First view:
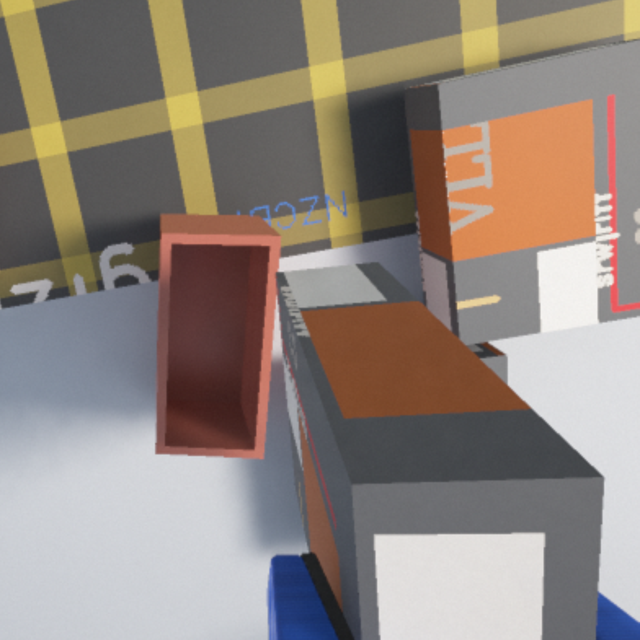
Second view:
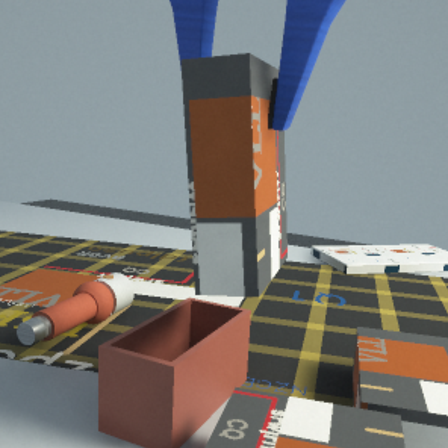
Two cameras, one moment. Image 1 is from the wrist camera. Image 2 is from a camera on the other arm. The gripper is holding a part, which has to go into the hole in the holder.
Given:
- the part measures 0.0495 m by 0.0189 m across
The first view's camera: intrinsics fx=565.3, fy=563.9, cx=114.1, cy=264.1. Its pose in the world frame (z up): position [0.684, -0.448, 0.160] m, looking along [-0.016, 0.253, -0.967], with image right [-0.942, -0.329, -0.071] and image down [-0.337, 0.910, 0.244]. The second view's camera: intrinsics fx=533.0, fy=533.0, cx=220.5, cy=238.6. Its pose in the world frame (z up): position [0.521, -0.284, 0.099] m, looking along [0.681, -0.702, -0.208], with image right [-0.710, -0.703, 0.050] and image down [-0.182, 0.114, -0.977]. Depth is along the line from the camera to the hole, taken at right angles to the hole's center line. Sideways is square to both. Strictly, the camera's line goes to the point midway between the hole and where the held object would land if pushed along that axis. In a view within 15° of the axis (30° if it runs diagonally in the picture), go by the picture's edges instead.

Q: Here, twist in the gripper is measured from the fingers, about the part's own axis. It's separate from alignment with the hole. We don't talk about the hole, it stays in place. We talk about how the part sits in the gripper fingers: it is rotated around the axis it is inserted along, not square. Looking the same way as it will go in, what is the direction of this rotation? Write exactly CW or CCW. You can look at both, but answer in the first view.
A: CCW
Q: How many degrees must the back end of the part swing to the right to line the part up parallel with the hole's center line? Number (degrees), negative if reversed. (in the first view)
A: 6
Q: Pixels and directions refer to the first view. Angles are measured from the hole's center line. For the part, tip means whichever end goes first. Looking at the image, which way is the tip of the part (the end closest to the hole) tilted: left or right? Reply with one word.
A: right
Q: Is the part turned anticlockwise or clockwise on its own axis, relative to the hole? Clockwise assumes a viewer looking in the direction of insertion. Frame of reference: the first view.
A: Anticlockwise
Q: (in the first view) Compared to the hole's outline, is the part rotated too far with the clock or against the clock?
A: against
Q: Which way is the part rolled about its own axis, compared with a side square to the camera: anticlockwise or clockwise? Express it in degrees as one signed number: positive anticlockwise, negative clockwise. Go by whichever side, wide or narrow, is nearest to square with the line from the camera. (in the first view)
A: -17
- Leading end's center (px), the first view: (333, 383)
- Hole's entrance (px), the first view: (214, 351)
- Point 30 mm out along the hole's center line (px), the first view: (230, 412)
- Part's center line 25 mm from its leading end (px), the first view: (364, 455)
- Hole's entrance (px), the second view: (182, 326)
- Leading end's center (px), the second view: (246, 274)
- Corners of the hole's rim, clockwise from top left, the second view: (109, 345), (191, 299), (243, 310), (171, 362)
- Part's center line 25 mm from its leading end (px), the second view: (243, 198)
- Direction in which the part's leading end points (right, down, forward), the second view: [0.05, 0.98, 0.19]
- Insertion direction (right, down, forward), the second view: [-0.05, 0.98, 0.21]
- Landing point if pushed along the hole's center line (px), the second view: (242, 336)
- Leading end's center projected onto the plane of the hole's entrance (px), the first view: (306, 342)
